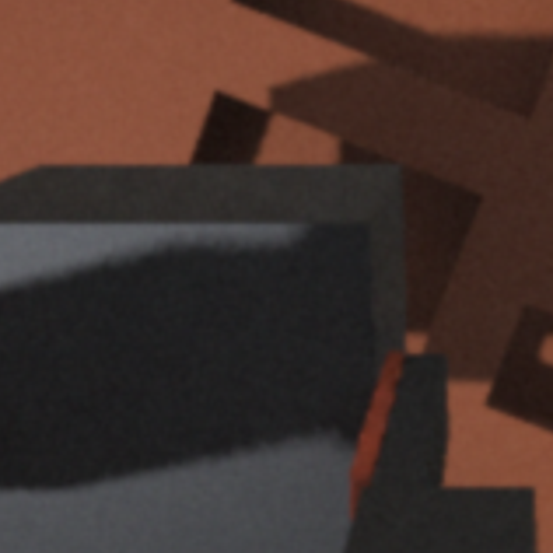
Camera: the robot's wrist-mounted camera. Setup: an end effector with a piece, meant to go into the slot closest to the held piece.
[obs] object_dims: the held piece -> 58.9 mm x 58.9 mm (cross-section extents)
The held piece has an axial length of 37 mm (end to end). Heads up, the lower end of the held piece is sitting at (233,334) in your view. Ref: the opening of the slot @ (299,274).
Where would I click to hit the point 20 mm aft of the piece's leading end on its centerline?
(195,383)

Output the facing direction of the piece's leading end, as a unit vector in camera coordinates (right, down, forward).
[0.00, -0.23, 0.97]

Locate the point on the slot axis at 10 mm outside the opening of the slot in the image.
(287,283)

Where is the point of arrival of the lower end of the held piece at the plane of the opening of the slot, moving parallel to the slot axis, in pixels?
(293,288)

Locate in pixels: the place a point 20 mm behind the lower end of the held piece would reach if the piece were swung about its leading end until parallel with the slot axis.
(191,366)

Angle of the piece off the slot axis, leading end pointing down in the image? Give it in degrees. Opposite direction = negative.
-8

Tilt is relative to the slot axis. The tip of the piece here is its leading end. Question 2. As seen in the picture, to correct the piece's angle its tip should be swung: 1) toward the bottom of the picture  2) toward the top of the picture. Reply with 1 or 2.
1

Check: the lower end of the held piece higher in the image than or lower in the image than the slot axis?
Lower

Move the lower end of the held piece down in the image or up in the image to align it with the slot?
Up

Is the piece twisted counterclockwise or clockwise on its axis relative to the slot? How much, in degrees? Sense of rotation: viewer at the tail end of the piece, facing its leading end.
21° counterclockwise

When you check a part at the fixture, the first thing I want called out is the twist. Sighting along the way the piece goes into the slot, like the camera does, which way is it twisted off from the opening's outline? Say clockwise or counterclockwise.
counterclockwise
